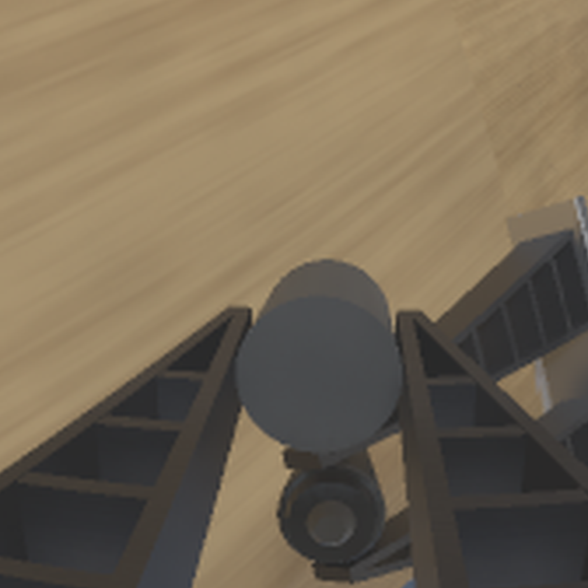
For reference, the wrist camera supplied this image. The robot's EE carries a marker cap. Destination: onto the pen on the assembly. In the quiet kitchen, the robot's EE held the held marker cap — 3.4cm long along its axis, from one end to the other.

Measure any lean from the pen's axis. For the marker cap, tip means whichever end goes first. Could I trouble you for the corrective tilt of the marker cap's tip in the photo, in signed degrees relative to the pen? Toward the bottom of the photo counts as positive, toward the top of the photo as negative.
+15°
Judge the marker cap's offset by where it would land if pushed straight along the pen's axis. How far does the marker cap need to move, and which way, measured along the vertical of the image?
34 mm toward the bottom
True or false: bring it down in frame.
True
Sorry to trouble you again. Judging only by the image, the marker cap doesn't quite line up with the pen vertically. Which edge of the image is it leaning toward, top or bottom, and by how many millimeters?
Top, 34 mm
